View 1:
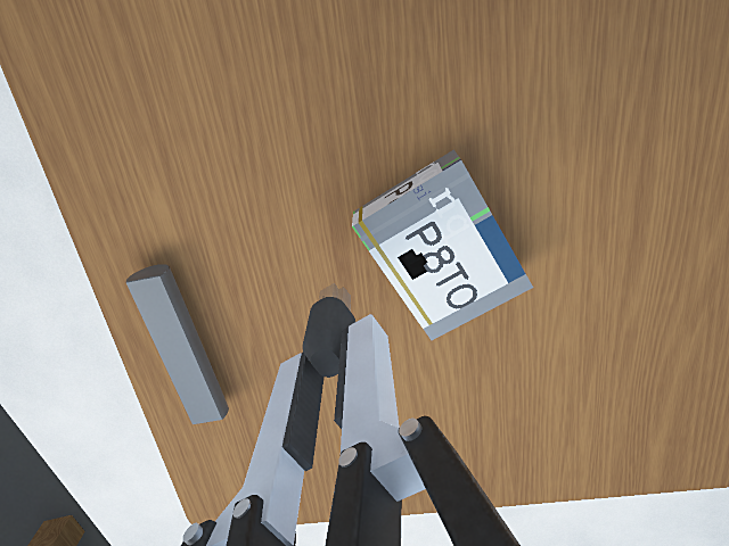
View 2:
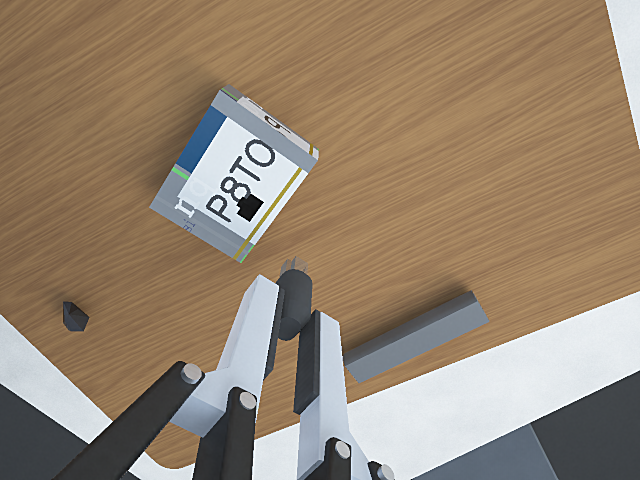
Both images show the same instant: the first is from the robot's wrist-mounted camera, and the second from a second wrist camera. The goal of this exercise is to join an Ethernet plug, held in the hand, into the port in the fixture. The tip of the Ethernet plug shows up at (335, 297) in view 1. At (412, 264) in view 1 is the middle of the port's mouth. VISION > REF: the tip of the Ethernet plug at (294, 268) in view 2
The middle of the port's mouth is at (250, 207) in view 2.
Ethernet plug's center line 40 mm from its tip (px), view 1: (327, 357)
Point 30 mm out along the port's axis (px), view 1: (418, 300)
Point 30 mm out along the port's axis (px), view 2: (238, 237)
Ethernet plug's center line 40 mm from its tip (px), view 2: (287, 323)
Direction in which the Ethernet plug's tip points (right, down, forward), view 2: [0.01, -0.44, 0.90]
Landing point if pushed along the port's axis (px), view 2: (296, 257)
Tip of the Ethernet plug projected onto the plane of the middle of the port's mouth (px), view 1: (337, 285)

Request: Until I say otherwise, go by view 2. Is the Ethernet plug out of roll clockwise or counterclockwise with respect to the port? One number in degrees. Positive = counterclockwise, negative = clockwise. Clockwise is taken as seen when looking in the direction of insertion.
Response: 0

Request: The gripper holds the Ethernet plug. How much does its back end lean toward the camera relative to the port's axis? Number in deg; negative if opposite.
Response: 0

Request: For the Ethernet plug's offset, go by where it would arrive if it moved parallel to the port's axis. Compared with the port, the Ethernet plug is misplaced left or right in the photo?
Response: Right

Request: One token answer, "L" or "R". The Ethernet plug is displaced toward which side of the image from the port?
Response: R

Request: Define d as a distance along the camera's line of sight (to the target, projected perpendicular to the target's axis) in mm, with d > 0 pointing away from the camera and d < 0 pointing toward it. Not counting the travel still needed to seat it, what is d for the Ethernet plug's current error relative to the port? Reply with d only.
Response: 18.8

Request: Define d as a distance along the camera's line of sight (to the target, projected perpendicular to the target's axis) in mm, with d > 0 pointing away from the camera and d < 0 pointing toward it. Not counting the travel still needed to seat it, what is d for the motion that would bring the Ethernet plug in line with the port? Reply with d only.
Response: -18.8
